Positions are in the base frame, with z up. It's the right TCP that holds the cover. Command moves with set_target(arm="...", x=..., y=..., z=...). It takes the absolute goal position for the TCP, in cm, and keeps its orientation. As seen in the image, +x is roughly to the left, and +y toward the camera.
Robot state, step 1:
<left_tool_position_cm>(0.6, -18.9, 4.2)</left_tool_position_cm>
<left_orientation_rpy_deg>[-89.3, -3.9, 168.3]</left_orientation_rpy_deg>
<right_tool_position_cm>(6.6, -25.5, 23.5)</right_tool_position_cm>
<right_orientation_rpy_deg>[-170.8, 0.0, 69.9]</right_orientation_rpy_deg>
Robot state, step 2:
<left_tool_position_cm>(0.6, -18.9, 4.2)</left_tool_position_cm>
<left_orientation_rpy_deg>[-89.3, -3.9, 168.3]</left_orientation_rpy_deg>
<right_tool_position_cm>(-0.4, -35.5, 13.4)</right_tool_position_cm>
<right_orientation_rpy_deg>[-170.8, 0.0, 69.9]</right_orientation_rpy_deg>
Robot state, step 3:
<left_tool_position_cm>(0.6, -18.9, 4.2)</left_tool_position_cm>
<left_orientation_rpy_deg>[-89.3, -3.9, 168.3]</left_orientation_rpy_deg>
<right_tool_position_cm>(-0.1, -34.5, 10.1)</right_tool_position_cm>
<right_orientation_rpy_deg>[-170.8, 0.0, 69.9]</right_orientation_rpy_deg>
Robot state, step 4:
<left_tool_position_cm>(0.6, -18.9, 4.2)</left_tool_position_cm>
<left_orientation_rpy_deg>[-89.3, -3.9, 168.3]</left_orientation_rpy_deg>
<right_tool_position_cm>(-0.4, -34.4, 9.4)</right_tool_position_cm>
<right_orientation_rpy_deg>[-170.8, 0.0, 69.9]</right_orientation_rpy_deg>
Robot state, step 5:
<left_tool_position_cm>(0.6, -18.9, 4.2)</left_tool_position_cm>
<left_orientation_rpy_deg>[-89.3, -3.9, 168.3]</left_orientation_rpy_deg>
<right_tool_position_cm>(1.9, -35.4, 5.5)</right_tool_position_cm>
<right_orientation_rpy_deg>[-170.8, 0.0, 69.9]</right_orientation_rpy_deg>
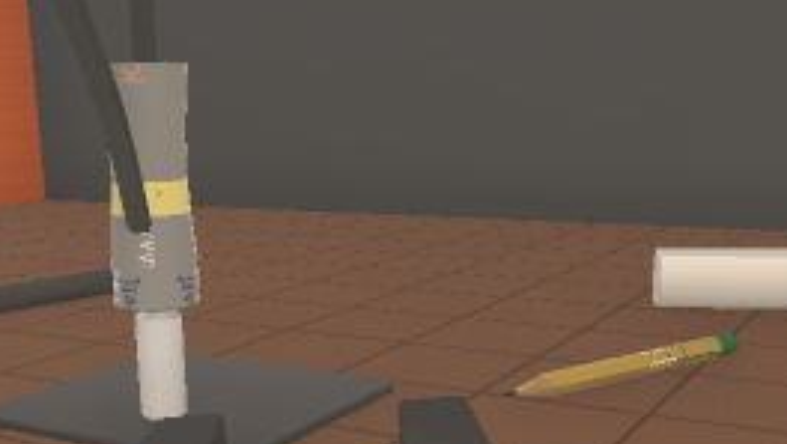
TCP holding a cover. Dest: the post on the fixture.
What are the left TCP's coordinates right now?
(0.6, -18.9, 4.2)
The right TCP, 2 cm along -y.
set_target(arm="right", x=1.9, y=-37.4, z=5.5)
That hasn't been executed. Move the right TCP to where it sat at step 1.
set_target(arm="right", x=6.6, y=-25.5, z=23.5)
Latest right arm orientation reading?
[-170.8, 0.0, 69.9]
